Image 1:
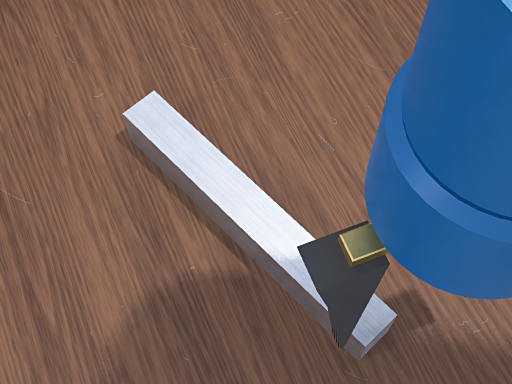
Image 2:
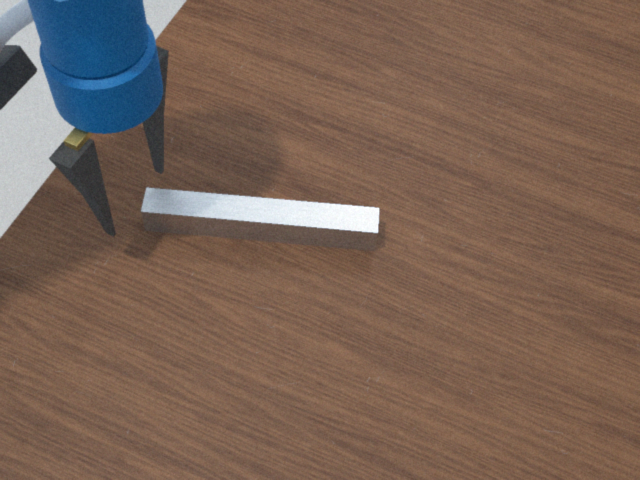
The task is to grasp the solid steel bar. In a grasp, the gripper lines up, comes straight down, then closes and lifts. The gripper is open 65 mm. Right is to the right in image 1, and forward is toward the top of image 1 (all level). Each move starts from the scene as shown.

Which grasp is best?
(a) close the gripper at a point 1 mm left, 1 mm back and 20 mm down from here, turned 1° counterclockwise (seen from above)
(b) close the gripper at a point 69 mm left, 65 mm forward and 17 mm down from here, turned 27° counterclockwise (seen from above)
(b)

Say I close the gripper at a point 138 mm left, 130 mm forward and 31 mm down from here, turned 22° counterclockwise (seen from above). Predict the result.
It swings in the fingers, since they grip too far from its center of mass.

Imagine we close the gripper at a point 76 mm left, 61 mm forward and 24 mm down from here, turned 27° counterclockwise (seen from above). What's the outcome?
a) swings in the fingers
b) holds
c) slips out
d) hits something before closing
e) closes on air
b

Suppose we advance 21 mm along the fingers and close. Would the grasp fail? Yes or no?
Yes

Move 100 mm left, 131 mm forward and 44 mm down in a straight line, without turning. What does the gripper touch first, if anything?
The solid steel bar

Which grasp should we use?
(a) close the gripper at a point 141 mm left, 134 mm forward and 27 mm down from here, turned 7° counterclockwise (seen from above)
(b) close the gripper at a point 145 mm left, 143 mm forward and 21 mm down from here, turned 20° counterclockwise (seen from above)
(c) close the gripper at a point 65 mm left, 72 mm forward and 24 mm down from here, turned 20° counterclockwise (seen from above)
(c)

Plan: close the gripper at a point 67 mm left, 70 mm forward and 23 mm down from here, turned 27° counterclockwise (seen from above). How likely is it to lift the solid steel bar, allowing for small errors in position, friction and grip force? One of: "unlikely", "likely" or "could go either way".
likely

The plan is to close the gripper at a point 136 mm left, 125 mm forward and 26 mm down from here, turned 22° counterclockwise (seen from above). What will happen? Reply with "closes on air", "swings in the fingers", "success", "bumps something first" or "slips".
swings in the fingers

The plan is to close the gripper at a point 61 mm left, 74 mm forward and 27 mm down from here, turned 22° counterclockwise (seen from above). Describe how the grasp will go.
It's held firmly, and lifts cleanly.

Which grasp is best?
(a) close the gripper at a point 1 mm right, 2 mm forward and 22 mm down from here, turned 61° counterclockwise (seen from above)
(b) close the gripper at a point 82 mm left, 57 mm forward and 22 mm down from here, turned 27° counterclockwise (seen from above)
(b)
